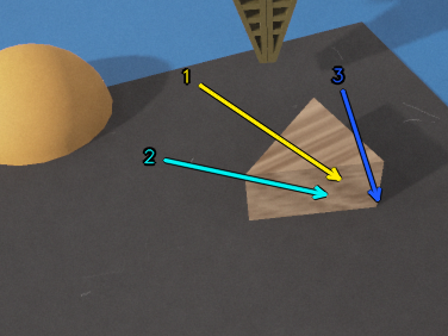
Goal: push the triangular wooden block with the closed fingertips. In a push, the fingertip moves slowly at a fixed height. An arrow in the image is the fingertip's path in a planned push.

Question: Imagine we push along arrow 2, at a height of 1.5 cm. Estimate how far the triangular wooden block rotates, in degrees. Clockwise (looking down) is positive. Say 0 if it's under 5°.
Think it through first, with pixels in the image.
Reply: The push goes from [165, 160] to [324, 194].
In the image, it goes mostly right.
The center of mass is at [313, 166]. Projected to the push's height, it's at [314, 154].
The push's line passes below the center of mass.
Pushing right, below the center of mass, turns it counterclockwise.
Answer: -57
